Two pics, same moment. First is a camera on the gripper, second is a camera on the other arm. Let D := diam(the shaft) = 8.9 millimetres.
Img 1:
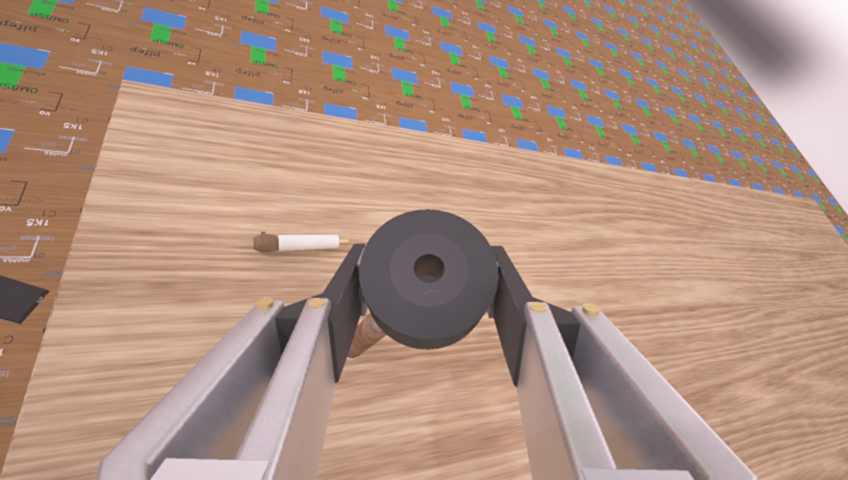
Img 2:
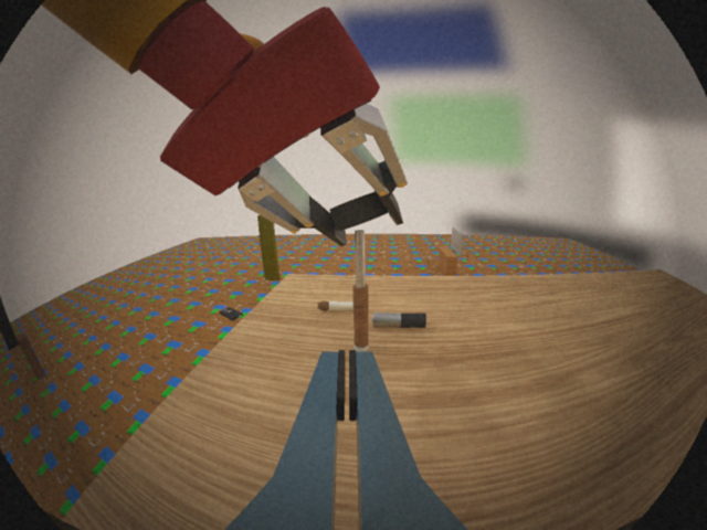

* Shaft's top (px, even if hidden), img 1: [410, 294]
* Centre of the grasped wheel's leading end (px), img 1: [426, 287]
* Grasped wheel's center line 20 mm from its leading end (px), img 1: [429, 269]
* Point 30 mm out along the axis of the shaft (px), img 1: [438, 268]
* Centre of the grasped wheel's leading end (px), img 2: [363, 221]
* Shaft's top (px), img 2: [359, 230]
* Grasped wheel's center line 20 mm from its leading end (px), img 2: [355, 200]
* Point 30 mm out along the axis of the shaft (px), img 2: [358, 197]
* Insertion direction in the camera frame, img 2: [0.04, 0.96, 0.28]
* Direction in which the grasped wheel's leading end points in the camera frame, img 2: [0.36, 0.92, 0.17]
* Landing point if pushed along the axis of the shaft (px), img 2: [364, 230]
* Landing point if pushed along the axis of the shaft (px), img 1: [419, 294]
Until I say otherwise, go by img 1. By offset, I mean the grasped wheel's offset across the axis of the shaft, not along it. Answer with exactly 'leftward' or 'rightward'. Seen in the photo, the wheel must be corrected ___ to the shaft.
leftward
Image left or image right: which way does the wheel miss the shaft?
Image right
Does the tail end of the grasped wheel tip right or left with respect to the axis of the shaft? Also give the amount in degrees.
Left, 20°
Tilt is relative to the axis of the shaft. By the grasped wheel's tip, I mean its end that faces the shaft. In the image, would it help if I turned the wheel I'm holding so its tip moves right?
No
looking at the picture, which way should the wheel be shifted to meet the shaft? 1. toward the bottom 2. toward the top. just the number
1
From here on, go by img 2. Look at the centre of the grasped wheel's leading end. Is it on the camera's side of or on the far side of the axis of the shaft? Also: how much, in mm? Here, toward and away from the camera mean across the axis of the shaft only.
0 mm
